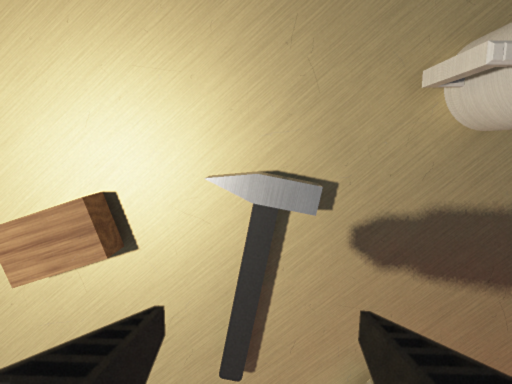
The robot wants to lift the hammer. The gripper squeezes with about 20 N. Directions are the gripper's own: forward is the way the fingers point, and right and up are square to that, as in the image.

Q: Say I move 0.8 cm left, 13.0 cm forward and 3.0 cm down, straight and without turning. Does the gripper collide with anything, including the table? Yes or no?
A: No

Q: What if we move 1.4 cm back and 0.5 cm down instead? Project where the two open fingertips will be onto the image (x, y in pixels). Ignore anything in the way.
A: [153, 354] and [369, 361]

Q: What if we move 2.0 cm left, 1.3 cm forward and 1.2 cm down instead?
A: [132, 326] and [303, 331]
